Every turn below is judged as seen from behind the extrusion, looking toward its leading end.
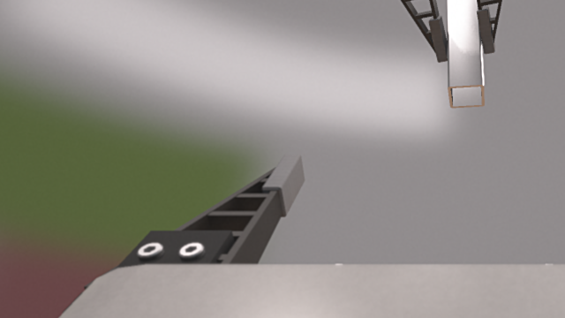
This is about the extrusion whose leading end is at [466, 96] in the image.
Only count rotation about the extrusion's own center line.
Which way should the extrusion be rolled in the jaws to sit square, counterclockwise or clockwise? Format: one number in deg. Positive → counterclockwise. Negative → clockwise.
-10
